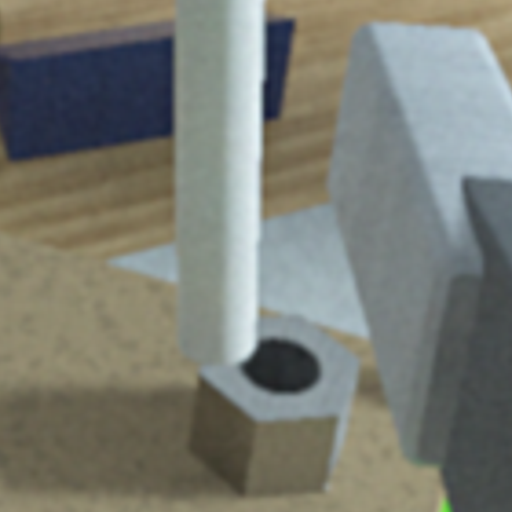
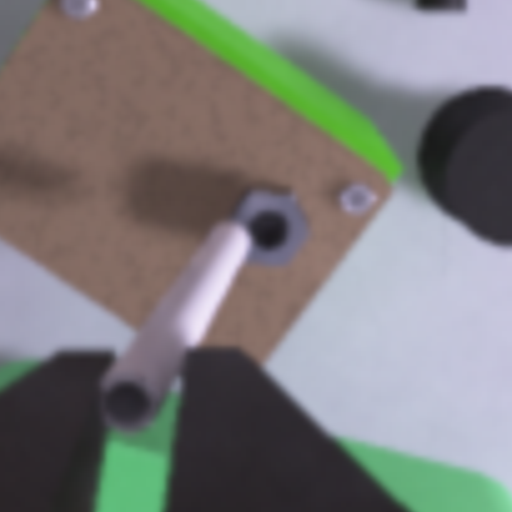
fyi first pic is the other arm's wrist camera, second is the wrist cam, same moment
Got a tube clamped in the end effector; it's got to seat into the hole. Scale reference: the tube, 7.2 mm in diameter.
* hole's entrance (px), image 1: x=280, y=366
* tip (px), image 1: x=215, y=340
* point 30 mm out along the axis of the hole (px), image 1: x=323, y=120
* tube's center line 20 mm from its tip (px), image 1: x=217, y=171
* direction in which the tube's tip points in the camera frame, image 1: [0.07, 0.81, 0.59]
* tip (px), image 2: x=229, y=241
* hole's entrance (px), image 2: x=268, y=230
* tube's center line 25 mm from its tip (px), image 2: x=211, y=268
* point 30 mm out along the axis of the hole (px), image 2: x=270, y=269
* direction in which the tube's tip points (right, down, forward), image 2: [0.09, -0.19, 0.98]
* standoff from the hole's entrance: 5.7 mm
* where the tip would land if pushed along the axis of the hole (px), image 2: x=229, y=234
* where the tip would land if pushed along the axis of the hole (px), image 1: x=209, y=383

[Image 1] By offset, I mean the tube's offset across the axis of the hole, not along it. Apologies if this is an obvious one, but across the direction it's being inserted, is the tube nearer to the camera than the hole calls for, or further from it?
nearer

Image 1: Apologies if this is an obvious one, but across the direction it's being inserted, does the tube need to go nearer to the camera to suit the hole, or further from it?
further

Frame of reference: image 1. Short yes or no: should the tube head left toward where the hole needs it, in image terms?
No

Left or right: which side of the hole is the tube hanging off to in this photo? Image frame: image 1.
left

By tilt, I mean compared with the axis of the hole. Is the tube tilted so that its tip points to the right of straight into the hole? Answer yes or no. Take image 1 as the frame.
yes

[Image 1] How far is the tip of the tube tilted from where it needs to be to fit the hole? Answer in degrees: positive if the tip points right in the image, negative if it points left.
+6°

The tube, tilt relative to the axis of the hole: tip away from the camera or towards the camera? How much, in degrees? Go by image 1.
0°

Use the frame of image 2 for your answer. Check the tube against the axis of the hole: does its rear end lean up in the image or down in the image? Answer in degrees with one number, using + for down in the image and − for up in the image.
-3
